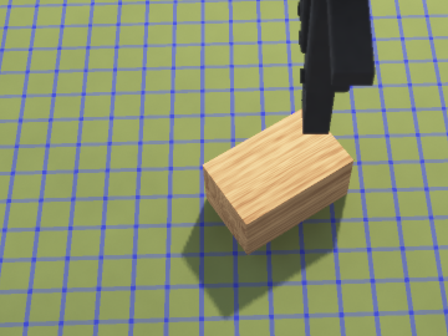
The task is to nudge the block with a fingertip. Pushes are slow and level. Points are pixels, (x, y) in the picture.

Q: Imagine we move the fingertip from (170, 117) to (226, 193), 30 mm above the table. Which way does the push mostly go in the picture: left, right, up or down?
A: down

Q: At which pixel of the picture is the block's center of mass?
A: (277, 180)

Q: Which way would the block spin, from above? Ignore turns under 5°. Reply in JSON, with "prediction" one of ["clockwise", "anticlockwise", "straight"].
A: {"prediction": "anticlockwise"}
